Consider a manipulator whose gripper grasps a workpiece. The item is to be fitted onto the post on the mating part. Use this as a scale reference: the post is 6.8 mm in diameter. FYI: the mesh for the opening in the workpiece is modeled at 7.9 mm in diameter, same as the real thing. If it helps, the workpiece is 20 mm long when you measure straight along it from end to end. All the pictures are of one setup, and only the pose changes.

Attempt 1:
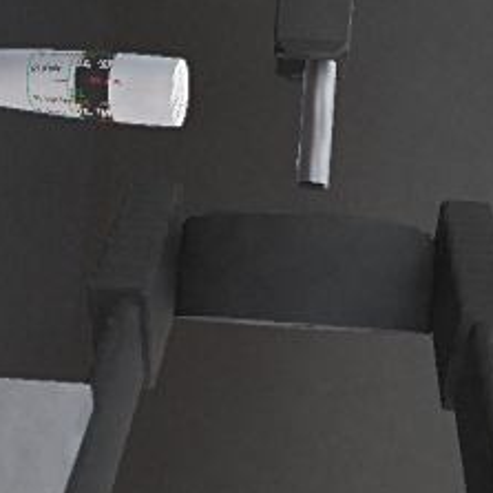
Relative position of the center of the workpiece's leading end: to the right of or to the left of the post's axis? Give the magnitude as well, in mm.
0.0 mm
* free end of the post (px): (311, 187)
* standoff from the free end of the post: 9.3 mm

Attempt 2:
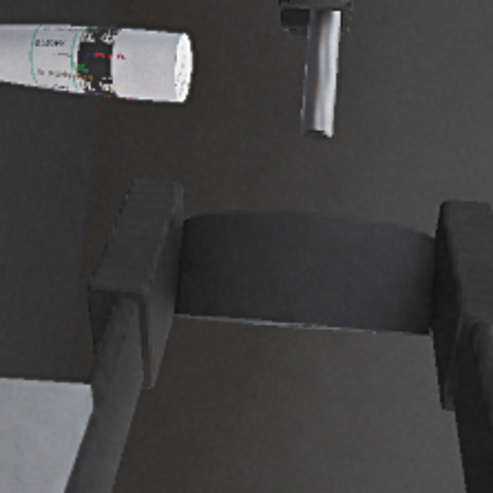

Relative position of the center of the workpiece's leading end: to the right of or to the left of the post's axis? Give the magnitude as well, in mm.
0.0 mm

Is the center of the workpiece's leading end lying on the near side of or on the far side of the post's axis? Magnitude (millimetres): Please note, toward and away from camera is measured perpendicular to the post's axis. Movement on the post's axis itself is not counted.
near side, 0.5 mm
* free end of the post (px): (316, 136)
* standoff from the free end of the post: 20.4 mm

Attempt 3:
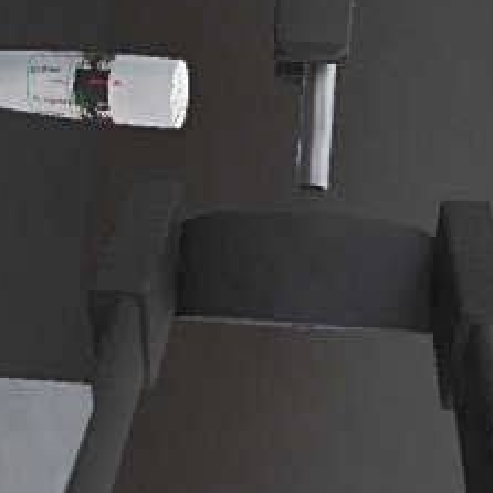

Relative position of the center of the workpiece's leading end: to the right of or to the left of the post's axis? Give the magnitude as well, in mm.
0.0 mm
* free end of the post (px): (311, 190)
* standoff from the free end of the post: 8.7 mm

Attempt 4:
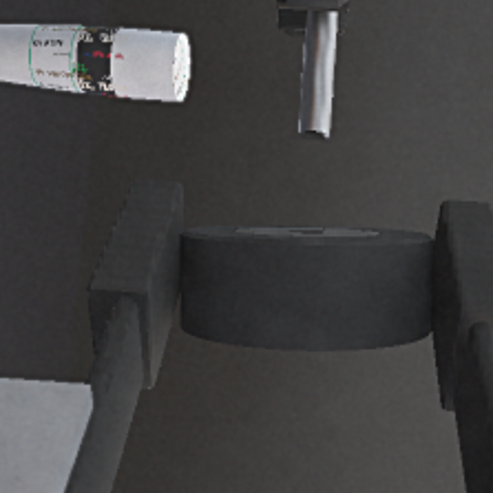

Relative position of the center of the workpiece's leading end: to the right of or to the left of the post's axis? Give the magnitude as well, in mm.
0.0 mm

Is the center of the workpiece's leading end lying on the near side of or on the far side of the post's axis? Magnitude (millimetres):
near side, 1.4 mm
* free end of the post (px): (313, 137)
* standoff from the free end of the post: 20.5 mm

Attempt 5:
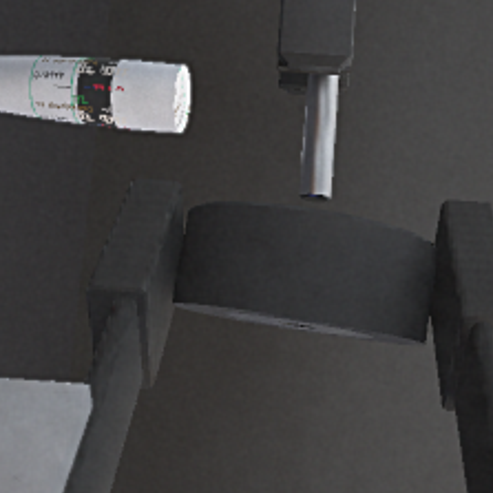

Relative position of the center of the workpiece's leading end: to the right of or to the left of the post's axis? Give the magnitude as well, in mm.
right, 0.1 mm
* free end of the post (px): (314, 199)
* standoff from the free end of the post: 7.2 mm

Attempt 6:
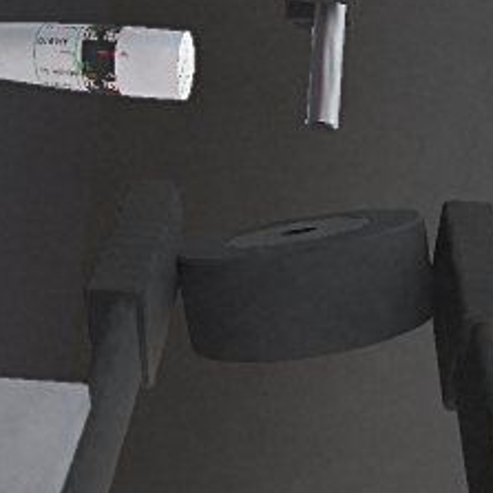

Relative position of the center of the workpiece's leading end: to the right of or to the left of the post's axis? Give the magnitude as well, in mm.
left, 3.5 mm

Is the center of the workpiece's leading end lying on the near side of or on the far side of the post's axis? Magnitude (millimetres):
near side, 2.0 mm
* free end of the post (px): (321, 128)
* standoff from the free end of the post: 22.8 mm

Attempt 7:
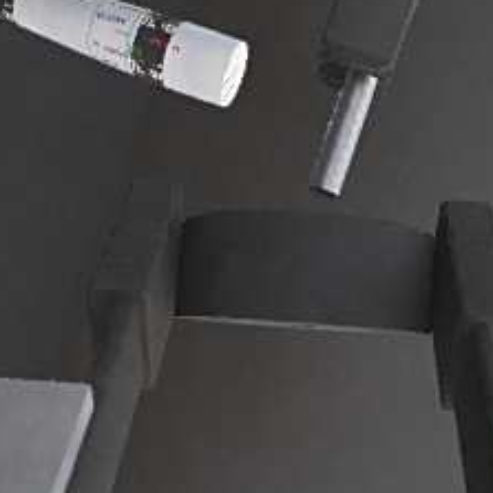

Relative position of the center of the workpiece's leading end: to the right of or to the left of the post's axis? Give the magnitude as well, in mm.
left, 0.1 mm
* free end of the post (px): (321, 194)
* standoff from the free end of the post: 8.3 mm
